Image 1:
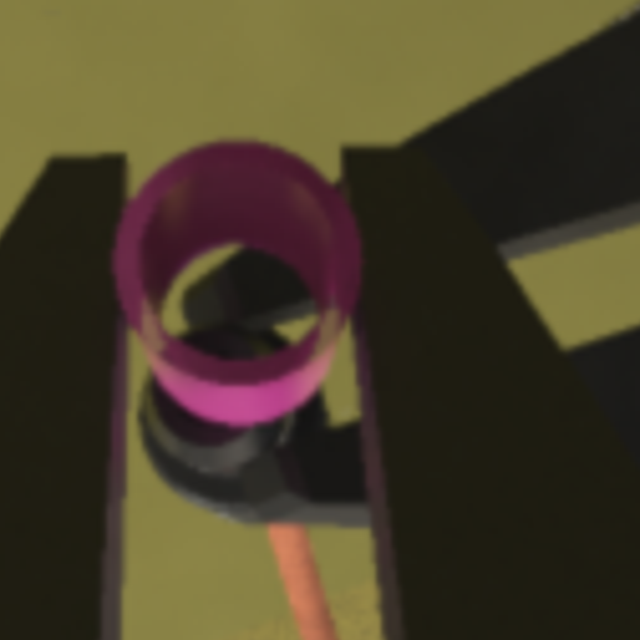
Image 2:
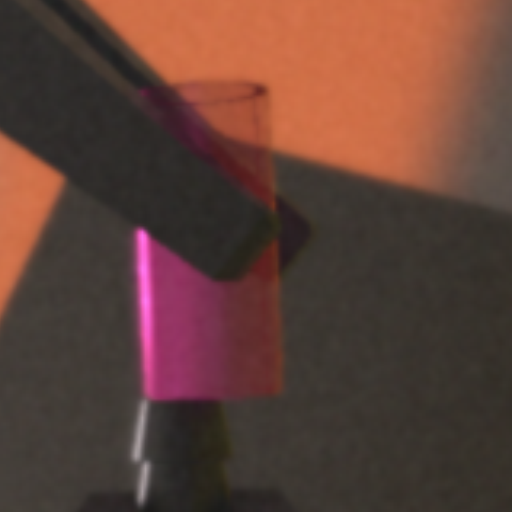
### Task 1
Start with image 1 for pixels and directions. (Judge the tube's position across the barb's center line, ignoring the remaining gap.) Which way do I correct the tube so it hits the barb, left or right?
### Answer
left

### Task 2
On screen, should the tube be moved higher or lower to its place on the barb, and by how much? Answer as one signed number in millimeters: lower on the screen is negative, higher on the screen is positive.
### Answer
-3.9 mm

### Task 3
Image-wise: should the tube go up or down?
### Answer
Down

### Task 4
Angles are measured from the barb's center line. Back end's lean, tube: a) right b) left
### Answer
a
